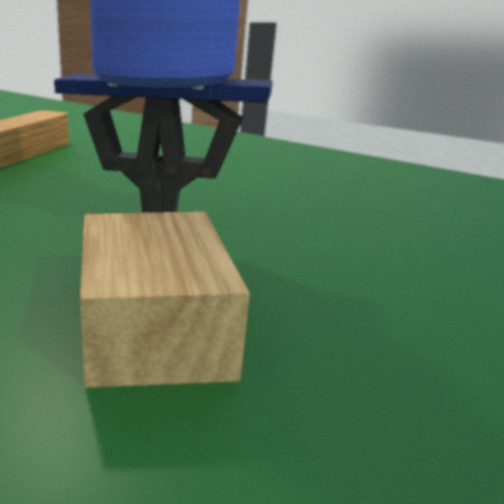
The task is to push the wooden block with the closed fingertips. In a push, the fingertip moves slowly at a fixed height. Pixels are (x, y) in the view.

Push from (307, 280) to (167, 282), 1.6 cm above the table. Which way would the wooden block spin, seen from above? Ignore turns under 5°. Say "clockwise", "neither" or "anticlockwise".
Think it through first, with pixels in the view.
In the view, it goes mostly left.
The center of mass is at (153, 287). Projected to the push's height, it's at (153, 282).
The push's line passes through the center of mass.
Pushing left, through the center of mass, slides it with almost no turn.
Answer: neither
